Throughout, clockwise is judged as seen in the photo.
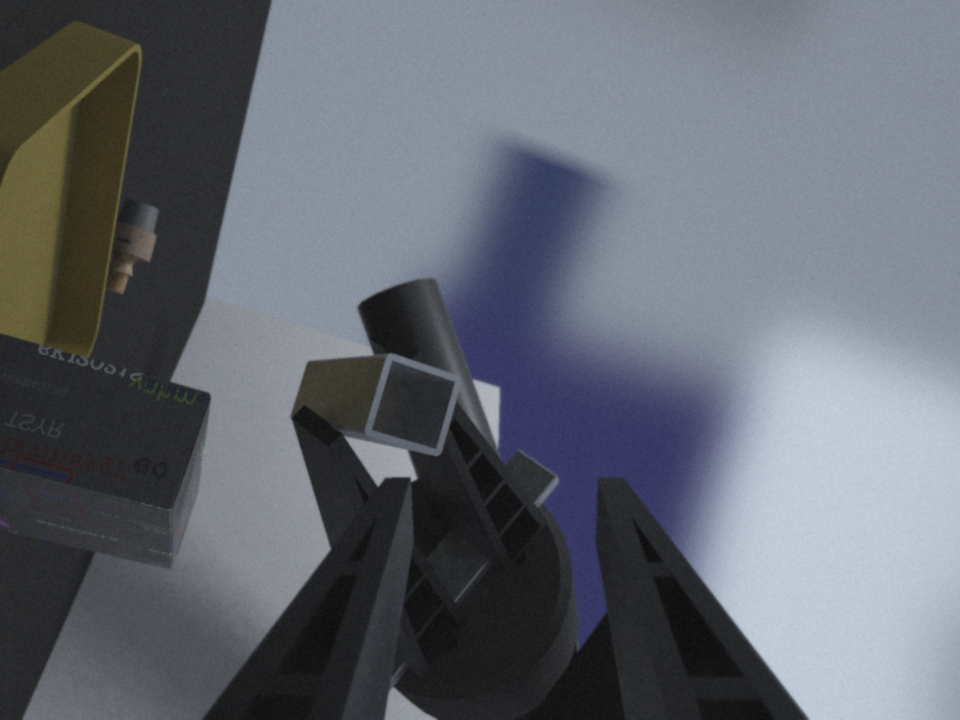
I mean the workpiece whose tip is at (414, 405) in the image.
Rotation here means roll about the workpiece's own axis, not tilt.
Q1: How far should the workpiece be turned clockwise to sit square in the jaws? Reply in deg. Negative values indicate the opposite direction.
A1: 28
